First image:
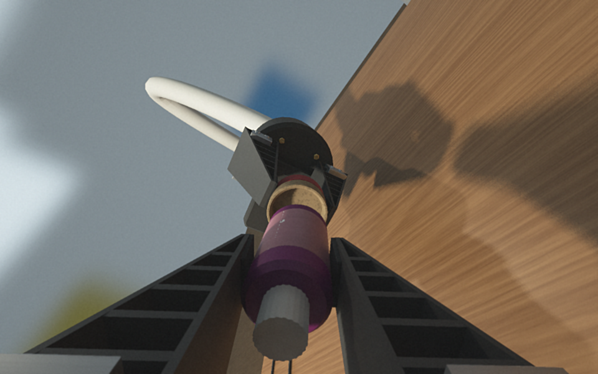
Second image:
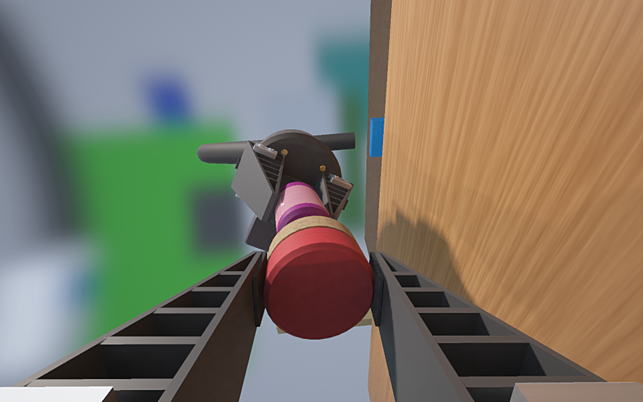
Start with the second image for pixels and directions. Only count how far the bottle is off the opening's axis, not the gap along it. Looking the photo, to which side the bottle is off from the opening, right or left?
Left

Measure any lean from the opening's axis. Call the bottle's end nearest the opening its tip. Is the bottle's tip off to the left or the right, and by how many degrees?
The right, 3.5°

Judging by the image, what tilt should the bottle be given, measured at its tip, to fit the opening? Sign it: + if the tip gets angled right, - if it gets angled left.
-3.5°

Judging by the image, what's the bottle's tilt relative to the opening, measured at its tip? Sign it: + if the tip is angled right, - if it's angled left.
3.5°

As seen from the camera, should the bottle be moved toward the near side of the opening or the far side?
near

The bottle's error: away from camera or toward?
Away from the camera.

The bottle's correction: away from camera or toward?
Toward the camera.

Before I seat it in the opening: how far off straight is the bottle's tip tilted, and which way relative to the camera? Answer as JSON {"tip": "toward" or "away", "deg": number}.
{"tip": "away", "deg": 2.0}

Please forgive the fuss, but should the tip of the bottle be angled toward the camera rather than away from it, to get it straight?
Yes
